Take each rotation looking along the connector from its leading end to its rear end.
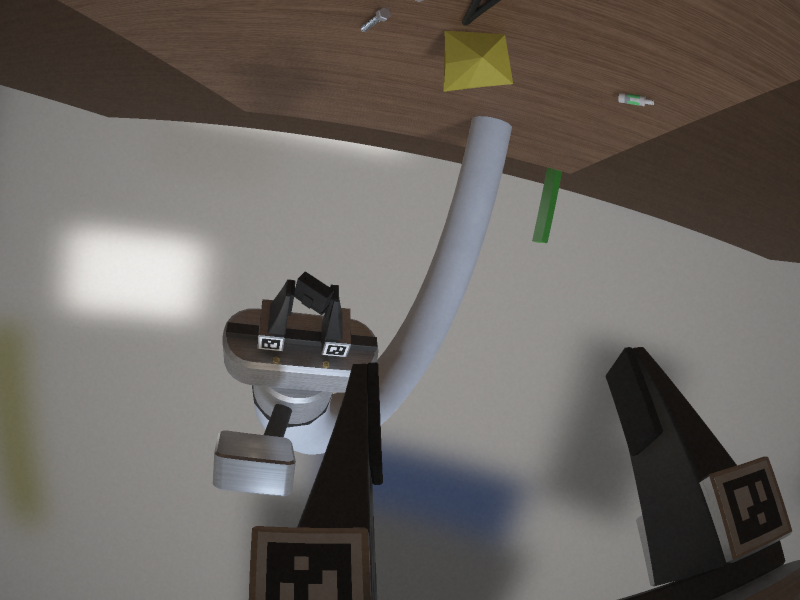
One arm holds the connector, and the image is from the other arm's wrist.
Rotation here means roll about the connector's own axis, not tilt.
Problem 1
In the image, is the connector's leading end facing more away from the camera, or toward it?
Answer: Toward
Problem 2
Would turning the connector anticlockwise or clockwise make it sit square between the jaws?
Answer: Anticlockwise
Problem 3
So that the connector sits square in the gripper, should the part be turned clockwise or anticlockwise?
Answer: Anticlockwise
